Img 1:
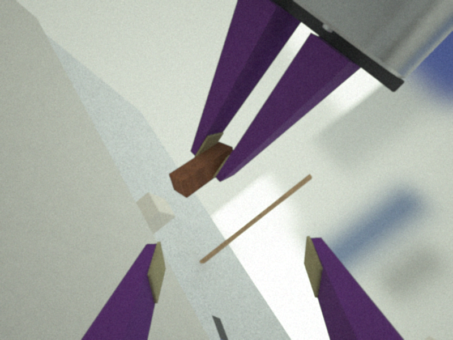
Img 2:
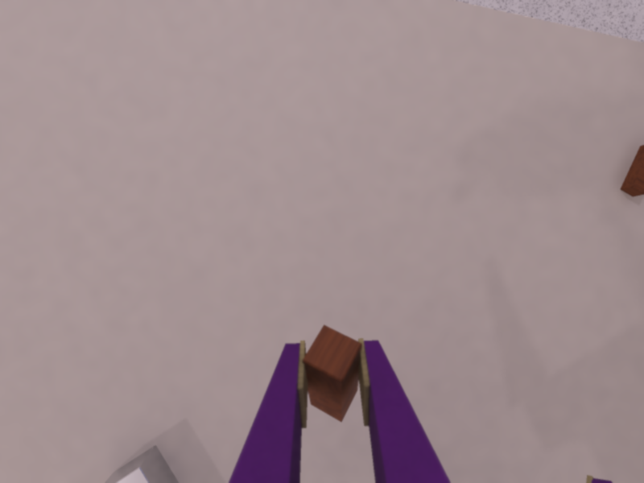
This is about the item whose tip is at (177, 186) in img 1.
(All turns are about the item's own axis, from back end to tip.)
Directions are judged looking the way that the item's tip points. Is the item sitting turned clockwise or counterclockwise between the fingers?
clockwise

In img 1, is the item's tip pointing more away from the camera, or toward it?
toward

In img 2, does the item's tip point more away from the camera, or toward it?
away
